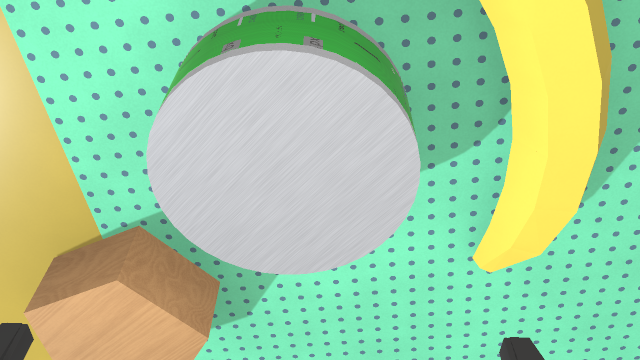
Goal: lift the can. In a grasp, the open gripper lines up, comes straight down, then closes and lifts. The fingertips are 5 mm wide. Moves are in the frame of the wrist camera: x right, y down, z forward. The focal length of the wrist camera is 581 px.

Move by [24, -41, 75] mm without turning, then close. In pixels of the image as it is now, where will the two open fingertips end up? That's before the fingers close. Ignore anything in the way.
[206, 156] and [501, 165]

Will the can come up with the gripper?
No

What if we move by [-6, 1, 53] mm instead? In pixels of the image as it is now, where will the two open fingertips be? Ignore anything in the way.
[97, 291] and [428, 300]

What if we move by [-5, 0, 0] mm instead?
[8, 331] and [478, 344]

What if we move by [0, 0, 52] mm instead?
[115, 287] and [448, 296]
